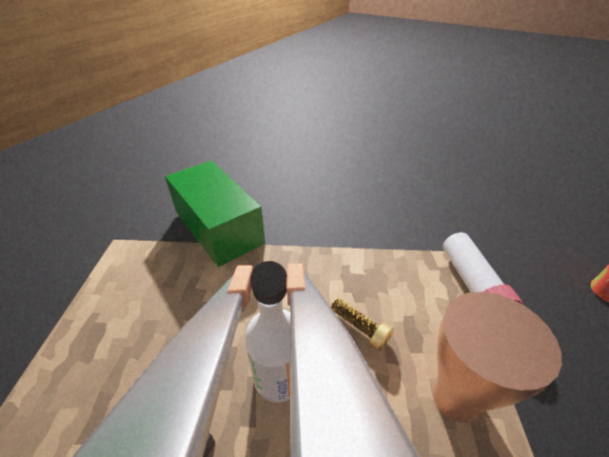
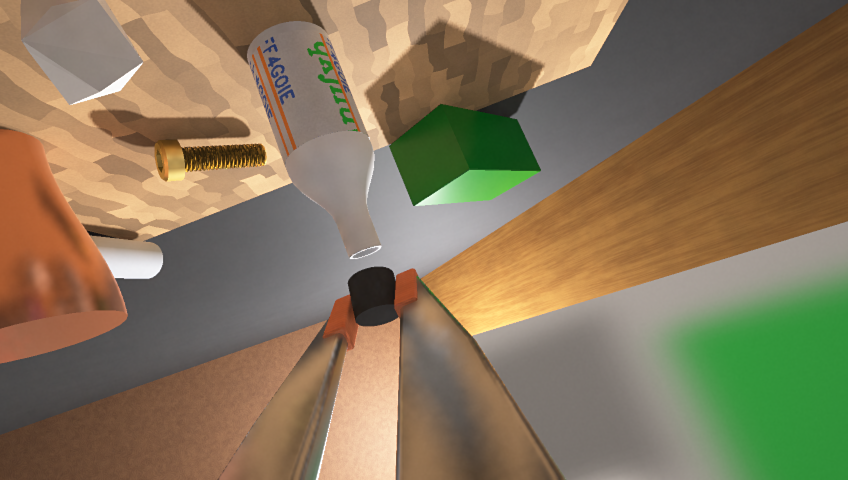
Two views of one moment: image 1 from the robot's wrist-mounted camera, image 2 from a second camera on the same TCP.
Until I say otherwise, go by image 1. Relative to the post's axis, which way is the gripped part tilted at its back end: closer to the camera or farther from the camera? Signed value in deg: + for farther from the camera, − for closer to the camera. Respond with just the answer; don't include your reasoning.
-20
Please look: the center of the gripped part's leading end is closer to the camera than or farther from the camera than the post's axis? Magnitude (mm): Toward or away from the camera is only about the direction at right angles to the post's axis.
Closer, 2.8 mm
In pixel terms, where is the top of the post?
(269, 296)
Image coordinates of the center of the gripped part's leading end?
(270, 288)
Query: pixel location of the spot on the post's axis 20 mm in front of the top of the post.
(266, 270)
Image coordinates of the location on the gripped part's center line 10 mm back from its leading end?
(269, 281)
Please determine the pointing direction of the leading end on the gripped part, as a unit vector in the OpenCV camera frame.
[-0.05, 0.47, 0.88]
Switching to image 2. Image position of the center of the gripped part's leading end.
(370, 278)
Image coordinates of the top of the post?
(365, 252)
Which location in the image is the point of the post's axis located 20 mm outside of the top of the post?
(384, 303)
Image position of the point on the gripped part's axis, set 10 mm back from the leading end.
(376, 303)
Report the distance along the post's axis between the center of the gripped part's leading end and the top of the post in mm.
9.9 mm
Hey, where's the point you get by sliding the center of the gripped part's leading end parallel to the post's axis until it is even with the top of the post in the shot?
(361, 252)
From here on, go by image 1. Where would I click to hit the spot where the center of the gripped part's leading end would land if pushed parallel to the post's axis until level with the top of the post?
(271, 300)
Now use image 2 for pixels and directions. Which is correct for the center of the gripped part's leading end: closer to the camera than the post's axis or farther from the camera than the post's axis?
Closer
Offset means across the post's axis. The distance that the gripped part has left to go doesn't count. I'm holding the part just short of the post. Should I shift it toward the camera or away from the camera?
I should shift it away from the camera.
